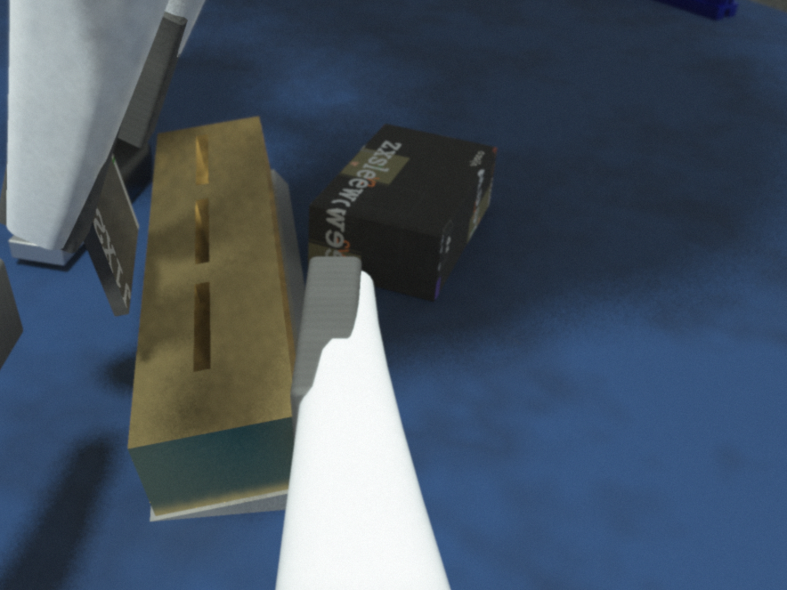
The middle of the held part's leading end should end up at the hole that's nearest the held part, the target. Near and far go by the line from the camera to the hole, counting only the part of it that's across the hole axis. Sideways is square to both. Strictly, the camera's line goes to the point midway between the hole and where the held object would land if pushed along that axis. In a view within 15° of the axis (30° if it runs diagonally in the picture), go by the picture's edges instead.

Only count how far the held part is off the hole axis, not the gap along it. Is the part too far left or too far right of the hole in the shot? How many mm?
Left, 9 mm

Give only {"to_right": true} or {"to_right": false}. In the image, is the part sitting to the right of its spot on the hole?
{"to_right": false}

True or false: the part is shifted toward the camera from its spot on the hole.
True

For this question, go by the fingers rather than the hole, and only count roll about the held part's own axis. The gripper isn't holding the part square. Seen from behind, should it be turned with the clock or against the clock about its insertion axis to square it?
It should be turned with the clock.

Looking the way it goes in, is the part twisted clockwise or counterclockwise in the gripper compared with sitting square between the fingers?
It's twisted counterclockwise in the gripper.
